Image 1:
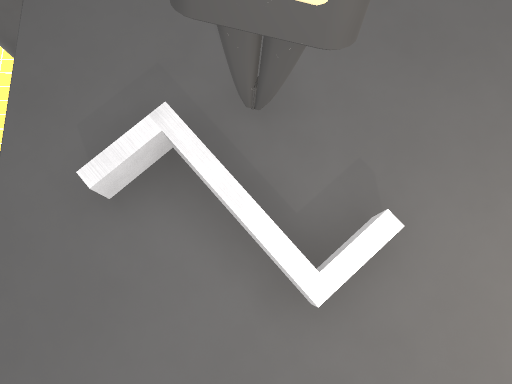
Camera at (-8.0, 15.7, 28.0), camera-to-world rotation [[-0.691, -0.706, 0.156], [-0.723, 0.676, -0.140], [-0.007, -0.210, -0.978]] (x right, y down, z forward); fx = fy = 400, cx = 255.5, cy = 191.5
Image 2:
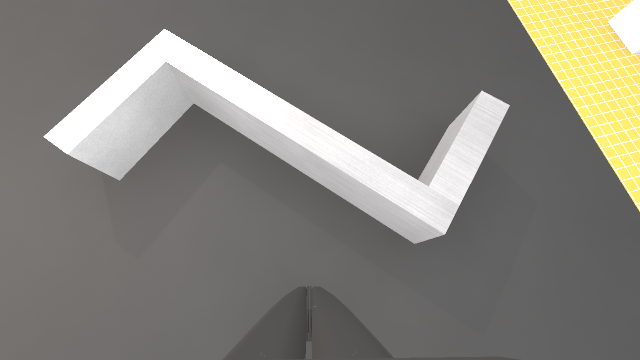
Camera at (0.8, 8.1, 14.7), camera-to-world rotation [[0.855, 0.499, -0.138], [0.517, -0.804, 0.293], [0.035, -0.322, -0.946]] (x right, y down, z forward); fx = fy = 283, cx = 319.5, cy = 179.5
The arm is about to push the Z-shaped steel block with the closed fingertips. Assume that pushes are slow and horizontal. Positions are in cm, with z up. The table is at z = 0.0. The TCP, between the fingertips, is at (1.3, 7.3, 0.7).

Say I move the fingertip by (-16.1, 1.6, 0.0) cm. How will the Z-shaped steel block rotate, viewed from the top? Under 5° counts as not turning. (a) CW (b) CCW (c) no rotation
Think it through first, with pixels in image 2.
The push goes from (309, 300) to (77, 110).
In image 2, it goes mostly left.
The center of mass is at (291, 137). Projected to the push's height, it's at (292, 146).
The push's line passes below the center of mass.
Pushing left, below the center of mass, turns it clockwise.
Answer: a

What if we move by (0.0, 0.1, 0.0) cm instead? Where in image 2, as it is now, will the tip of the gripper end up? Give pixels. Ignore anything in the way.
(309, 298)
